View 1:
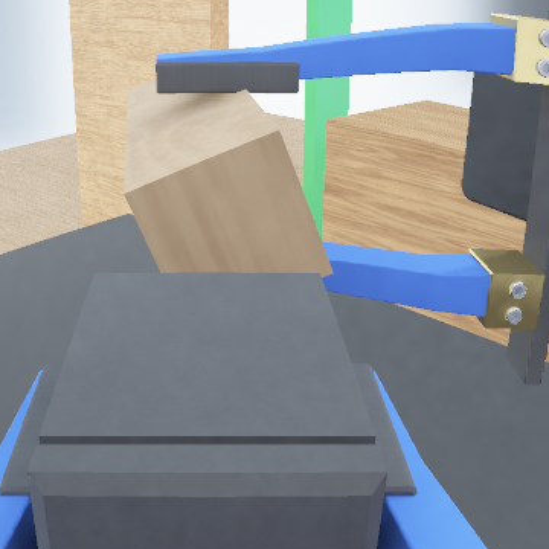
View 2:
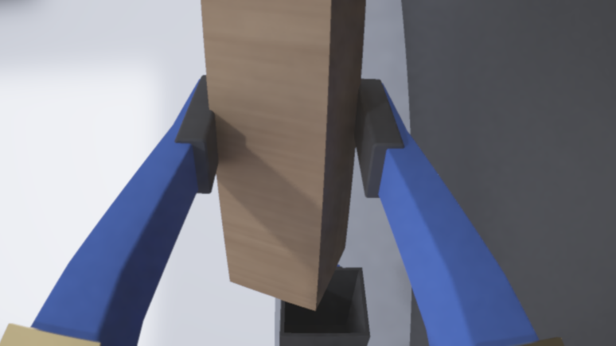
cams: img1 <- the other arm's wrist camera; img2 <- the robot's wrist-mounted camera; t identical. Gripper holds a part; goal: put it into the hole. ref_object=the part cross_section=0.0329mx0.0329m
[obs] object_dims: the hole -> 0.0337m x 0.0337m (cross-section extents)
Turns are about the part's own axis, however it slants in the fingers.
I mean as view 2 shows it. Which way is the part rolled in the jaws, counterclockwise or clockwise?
Clockwise

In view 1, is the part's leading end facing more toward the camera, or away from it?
Toward

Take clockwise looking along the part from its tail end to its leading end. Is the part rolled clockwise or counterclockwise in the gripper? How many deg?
Clockwise, 22.3°
